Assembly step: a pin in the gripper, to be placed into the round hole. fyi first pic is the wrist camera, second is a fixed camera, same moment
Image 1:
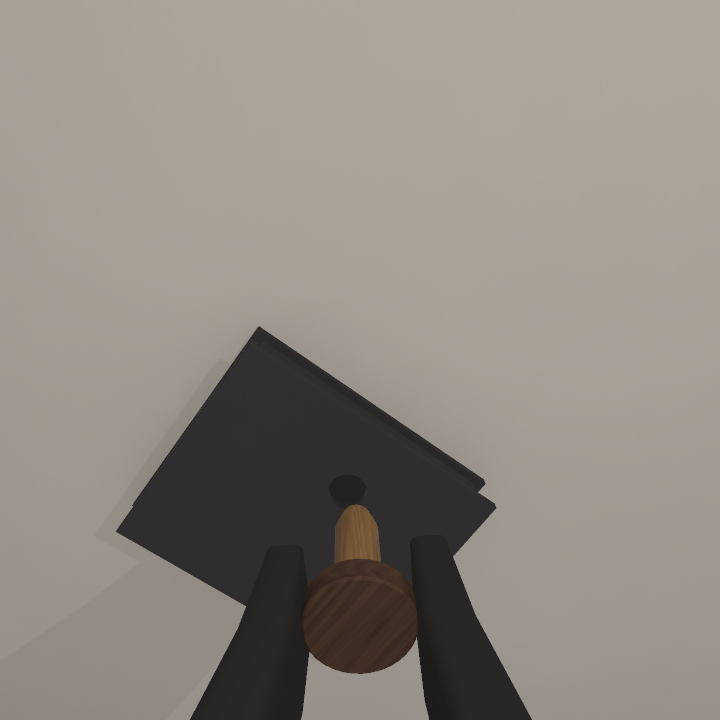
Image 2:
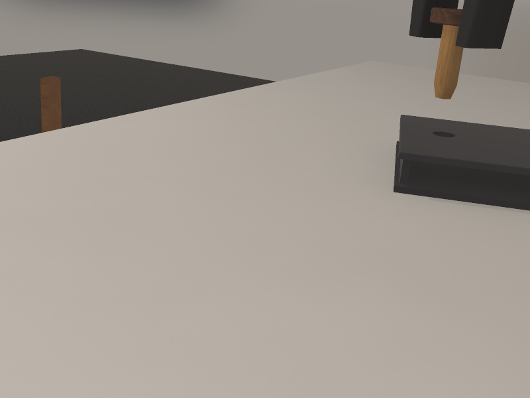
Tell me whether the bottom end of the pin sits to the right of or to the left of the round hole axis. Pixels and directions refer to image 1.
right
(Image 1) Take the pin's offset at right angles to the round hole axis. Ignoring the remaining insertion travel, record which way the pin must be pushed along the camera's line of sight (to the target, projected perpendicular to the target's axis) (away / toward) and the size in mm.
Away, 2.2 mm
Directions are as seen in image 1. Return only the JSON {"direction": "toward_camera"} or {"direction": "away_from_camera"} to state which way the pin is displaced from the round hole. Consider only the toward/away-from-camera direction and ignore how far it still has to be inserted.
{"direction": "toward_camera"}
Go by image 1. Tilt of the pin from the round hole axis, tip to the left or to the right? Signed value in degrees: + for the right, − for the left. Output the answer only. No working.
0
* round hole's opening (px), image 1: (347, 491)
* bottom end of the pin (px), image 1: (356, 517)
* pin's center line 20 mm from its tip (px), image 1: (357, 568)
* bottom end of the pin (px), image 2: (443, 97)
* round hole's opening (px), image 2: (443, 134)
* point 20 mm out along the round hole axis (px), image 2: (451, 89)
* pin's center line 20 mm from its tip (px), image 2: (450, 51)
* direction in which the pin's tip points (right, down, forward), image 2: [-0.08, 0.94, 0.33]
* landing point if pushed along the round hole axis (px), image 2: (437, 133)
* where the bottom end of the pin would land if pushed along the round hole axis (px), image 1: (354, 484)
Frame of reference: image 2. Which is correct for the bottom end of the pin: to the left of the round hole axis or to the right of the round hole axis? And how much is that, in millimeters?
3.0 mm left
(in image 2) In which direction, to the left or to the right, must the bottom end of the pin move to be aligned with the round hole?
right
